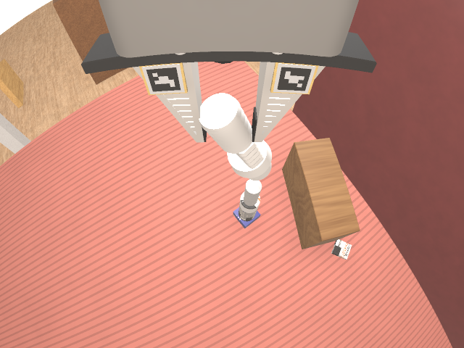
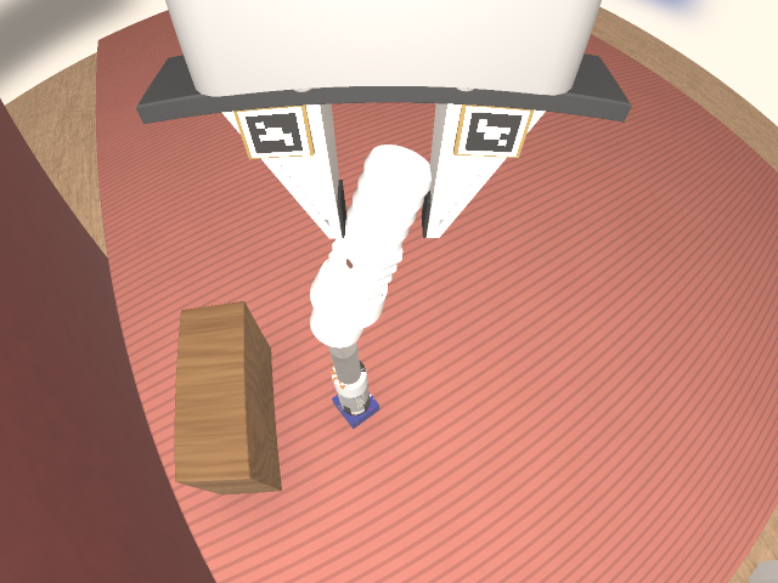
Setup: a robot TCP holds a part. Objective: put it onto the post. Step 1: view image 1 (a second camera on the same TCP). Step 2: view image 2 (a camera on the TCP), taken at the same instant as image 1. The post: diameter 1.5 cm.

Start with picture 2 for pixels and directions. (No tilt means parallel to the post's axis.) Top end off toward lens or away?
away

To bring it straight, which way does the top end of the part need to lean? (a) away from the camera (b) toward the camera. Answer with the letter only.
b

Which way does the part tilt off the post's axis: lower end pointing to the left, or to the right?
Left

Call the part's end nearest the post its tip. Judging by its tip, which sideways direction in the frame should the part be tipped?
Right

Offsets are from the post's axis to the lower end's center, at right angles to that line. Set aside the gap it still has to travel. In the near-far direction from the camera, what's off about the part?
It's too near the camera.
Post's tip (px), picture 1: (253, 186)
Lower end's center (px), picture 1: (256, 166)
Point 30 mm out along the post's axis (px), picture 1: (257, 173)
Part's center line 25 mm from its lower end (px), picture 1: (249, 155)
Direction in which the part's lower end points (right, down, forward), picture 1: [0.30, 0.27, 0.91]
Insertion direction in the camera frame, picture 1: [-0.01, 0.40, 0.92]
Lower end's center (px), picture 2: (336, 324)
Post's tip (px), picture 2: (342, 345)
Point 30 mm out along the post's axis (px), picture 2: (336, 318)
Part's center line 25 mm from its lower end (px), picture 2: (349, 291)
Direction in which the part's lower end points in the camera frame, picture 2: [-0.32, 0.60, 0.74]
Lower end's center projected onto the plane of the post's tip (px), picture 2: (342, 353)
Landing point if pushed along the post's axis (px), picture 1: (253, 181)

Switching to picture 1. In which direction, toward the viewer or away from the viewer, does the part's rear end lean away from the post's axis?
Toward

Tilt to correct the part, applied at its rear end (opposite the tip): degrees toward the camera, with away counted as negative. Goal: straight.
-11.0°
